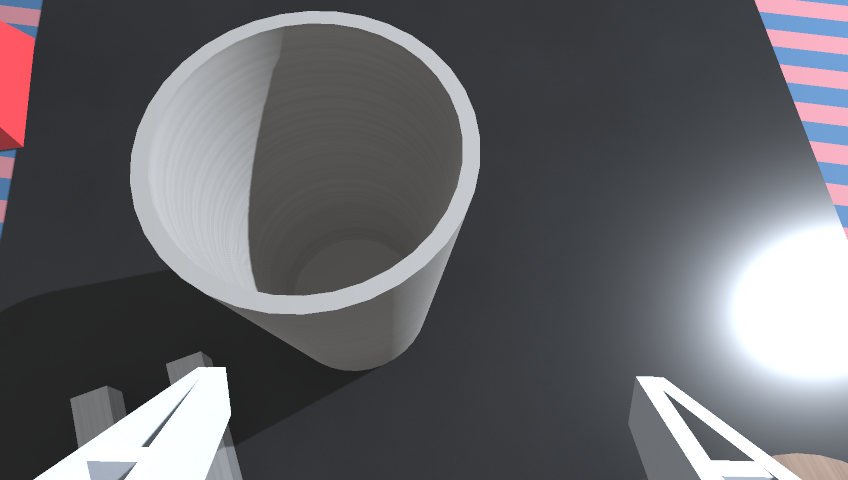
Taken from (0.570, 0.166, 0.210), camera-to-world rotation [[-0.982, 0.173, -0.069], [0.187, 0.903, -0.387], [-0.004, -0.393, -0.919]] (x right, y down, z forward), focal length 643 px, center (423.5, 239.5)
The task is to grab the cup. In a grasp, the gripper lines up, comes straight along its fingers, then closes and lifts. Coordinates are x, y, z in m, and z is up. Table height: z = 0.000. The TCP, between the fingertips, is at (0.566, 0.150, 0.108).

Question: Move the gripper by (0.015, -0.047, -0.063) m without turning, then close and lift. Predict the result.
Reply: It's held firmly, and lifts cleanly.

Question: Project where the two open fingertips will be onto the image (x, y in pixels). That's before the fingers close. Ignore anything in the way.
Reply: (226, 272) and (456, 277)

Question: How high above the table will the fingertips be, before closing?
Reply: 0.045 m

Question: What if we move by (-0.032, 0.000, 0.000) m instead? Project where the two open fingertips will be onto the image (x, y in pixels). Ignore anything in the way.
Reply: (428, 353) and (824, 362)

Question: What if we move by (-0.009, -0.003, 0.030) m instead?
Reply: (234, 304) and (778, 316)

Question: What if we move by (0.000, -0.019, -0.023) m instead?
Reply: (254, 316) and (567, 323)

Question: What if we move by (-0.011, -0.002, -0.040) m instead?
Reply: (333, 406) and (625, 413)
